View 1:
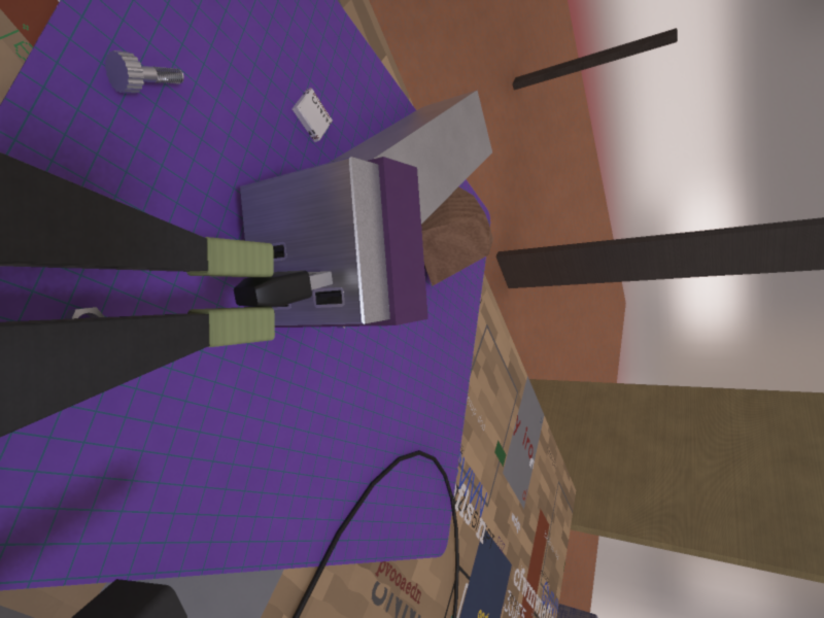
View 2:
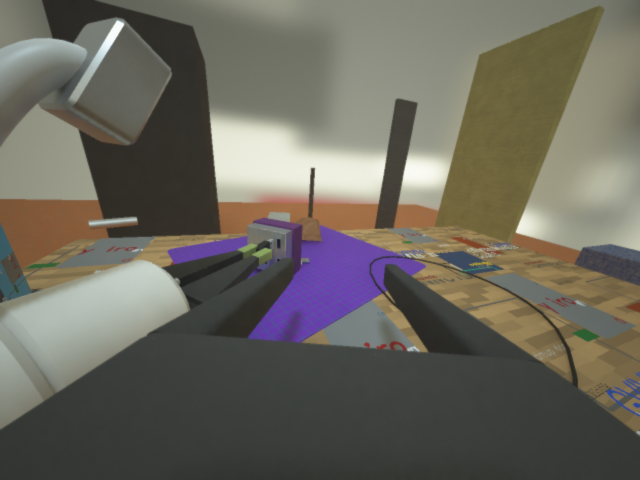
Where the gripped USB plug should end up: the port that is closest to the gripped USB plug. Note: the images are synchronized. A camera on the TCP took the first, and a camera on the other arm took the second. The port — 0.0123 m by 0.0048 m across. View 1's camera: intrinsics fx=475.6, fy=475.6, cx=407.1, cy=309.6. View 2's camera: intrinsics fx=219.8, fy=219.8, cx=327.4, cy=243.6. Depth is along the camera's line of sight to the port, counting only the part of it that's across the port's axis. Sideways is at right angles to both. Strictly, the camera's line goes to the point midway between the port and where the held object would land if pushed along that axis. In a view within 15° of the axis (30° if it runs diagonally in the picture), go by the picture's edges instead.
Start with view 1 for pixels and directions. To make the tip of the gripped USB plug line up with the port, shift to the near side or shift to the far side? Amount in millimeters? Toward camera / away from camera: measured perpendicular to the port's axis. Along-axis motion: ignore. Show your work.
View 1: tip at (318, 278), port at (328, 297)
View 2: tip at (271, 243), port at (278, 243)
Let g be the gap along the axis, d the offset away from view 1's camera, and s the offset downward in view 1
s ≈ -7.0 mm
In view 1 it looks 2.6 mm out along the axis: 0.67 g + 0.74 d + 0.02 s = 2.6
In view 2 it looks -4.0 mm across the axis (down is positive): 0.81 d + 0.59 s = -4.0
Solving: g = 3.9 mm, d = 0.2 mm
So: 0.2 mm to the near side

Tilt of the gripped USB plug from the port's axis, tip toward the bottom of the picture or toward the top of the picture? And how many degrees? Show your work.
Tip at (318, 278)
30 mm back along its center line: (250, 295)
If it were straight, that would be at (247, 281)
The difference has a component of 14.2 px toward the bottom of the picture
At about 3.46 px/mm, that's 14.2 / 3.46 = 4.1 mm
Its back end leans asin(4.1 / 30) = 8° that way, so its tip points toward the top of the picture
So: 8° up

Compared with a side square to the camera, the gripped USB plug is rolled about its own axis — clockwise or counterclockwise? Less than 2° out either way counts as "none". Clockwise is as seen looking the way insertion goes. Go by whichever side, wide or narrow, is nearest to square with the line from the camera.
clockwise

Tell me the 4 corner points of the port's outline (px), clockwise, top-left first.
(315, 291), (341, 289), (342, 303), (316, 305)

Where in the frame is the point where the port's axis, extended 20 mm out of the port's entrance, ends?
(285, 301)

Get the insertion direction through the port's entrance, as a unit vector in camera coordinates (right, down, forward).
[0.54, -0.09, 0.84]

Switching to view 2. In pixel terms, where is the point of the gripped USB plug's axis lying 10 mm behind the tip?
(267, 246)

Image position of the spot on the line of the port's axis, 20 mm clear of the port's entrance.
(269, 249)

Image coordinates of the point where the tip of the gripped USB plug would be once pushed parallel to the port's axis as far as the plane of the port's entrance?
(273, 242)

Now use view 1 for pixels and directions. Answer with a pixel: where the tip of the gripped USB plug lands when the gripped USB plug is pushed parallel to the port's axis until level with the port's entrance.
(326, 277)
